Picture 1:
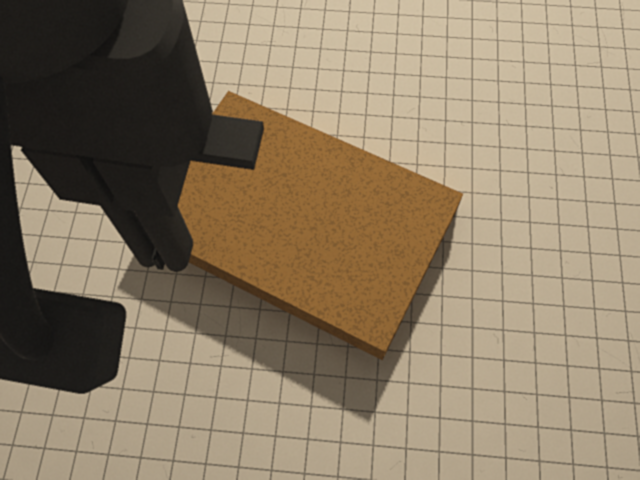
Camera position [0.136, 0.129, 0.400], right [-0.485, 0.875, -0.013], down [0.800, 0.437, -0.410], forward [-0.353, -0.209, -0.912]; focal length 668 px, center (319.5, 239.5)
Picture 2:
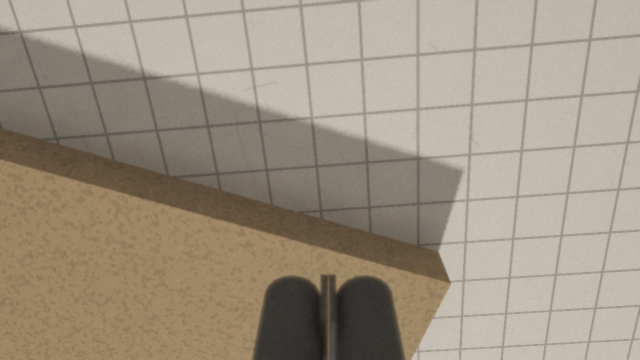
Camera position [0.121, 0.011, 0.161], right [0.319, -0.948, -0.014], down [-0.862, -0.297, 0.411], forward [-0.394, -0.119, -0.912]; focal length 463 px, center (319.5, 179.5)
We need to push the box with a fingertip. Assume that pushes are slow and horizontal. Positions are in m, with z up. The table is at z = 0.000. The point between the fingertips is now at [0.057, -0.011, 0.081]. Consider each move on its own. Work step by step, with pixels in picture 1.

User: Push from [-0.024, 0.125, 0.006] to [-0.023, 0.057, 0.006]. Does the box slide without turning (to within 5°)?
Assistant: Center of mass: [300, 216]
Path: [446, 289] to [348, 243]
Looking along the push, its line passes 0.001 m left of the center of mass.
That leaves almost no lever to turn it.
Answer: Yes

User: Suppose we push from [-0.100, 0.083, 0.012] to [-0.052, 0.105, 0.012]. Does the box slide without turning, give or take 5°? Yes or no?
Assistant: Center of mass: [300, 216]
Path: [437, 165] to [436, 235]
Looking along the push, its line passes 0.088 m left of the center of mass.
Pushing on the left turns it clockwise.
Answer: No

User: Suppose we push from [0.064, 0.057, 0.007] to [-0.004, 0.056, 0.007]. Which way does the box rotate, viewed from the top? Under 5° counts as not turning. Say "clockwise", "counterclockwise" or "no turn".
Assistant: Center of mass: [300, 216]
Path: [280, 359] to [333, 265]
Looking along the push, its line passes 0.034 m right of the center of mass.
Pushing on the right turns it counterclockwise.
Answer: counterclockwise

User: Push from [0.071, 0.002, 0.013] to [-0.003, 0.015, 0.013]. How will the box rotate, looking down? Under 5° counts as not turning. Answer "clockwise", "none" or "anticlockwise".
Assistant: Center of mass: [300, 216]
Path: [195, 323] to [276, 234]
Looking along the push, its line passes 0.003 m left of the center of mass.
That leaves almost no lever to turn it.
Answer: none
